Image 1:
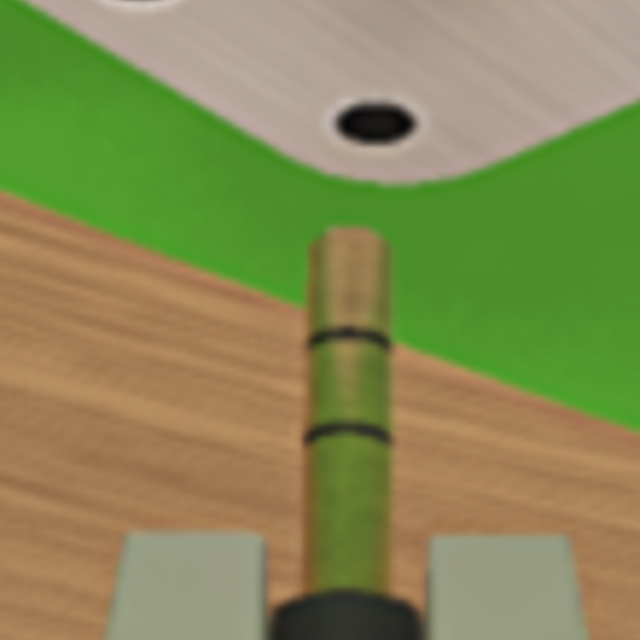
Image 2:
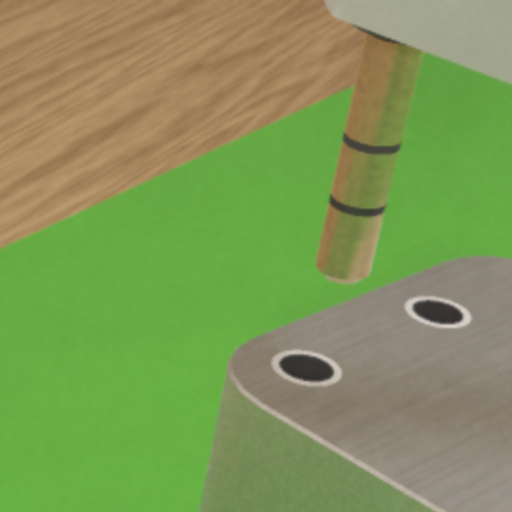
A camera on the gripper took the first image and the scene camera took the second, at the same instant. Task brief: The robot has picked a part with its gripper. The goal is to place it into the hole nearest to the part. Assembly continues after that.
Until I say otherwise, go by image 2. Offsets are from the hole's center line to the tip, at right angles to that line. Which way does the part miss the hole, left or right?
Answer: right

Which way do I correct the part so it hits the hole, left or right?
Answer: left

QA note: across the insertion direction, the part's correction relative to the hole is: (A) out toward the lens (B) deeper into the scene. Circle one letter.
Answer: A

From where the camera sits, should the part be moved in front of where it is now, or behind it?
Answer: in front
